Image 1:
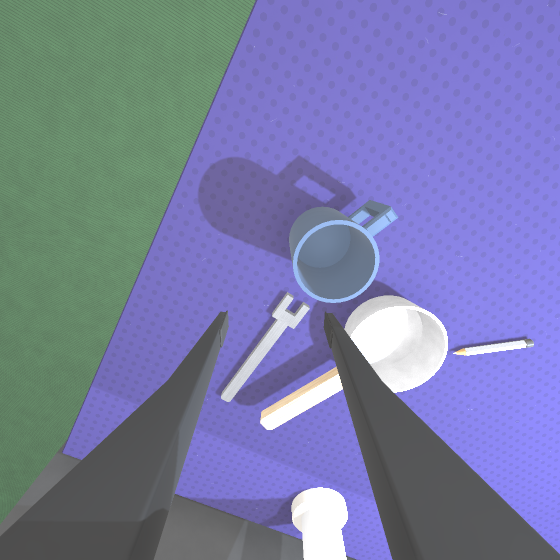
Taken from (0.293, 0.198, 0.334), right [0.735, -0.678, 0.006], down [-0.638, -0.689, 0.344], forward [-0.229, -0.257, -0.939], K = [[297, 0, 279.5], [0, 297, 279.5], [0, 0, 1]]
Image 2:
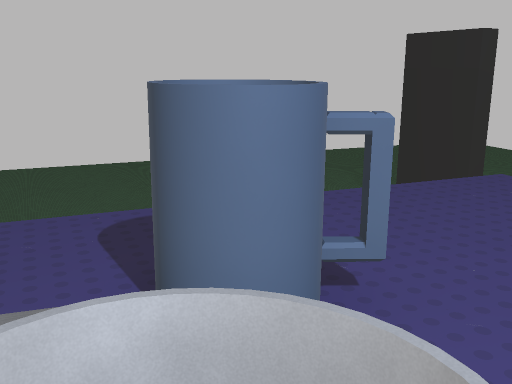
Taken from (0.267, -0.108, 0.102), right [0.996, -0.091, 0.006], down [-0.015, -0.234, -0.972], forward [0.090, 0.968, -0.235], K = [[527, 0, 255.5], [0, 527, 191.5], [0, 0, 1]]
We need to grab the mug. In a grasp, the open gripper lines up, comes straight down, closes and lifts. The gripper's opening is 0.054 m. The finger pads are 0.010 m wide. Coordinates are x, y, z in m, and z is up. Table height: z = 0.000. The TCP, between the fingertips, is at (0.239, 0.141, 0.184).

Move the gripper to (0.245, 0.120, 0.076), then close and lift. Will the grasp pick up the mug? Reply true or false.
true
